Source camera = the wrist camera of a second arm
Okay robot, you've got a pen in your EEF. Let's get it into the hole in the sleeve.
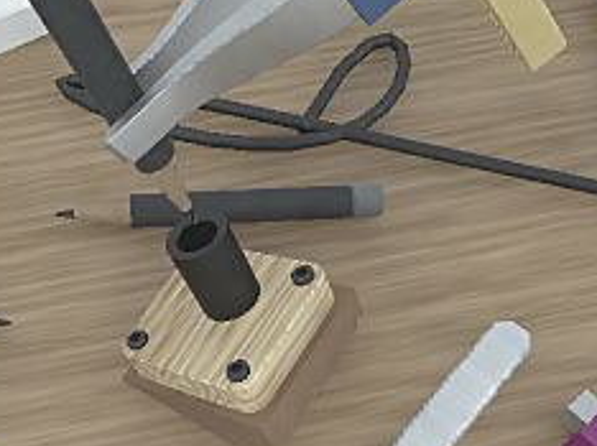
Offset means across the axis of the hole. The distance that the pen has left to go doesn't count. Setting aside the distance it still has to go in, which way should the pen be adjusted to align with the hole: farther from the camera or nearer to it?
Nearer
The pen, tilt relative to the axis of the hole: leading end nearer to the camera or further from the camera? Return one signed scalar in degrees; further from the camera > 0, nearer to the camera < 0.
+6
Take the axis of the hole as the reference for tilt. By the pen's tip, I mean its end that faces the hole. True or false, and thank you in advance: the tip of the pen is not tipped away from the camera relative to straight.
False
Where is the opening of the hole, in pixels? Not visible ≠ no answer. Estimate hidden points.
[196, 234]
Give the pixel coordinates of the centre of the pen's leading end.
[194, 222]
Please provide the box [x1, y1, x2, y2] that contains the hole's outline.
[176, 219, 216, 251]
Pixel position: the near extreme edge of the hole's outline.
[202, 246]
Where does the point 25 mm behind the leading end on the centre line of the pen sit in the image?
[152, 152]
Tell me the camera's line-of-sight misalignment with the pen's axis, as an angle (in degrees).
48 degrees
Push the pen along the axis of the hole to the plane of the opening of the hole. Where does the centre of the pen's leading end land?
[198, 228]
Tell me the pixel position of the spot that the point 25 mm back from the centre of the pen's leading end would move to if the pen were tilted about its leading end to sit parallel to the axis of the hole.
[151, 144]
